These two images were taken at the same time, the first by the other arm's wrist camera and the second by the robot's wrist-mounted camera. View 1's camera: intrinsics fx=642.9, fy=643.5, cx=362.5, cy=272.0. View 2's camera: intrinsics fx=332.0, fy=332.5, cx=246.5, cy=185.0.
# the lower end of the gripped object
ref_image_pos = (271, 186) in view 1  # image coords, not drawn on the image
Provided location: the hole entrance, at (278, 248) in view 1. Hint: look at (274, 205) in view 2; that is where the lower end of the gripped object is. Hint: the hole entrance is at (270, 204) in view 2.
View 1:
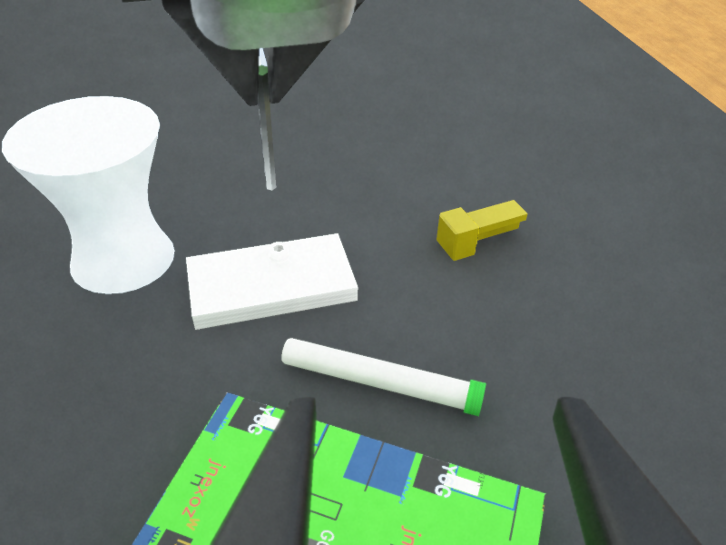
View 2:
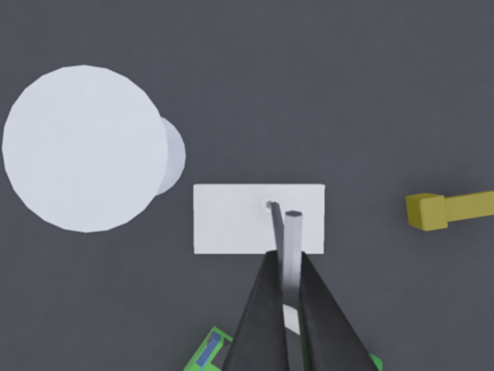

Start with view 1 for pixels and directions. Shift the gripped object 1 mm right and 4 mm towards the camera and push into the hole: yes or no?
No. Tilt the gripped object's back end 14° away from the camera, pivoting on its tip. Then make that move, and guide it straight in.
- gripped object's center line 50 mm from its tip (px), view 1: (264, 109)
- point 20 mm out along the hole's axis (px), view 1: (275, 218)
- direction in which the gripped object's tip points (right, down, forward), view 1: [-0.06, 0.55, 0.84]
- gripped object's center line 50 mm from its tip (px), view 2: (283, 255)
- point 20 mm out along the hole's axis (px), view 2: (272, 209)
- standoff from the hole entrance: 37 mm
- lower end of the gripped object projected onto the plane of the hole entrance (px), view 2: (269, 198)
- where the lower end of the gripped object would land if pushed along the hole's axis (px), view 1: (276, 243)
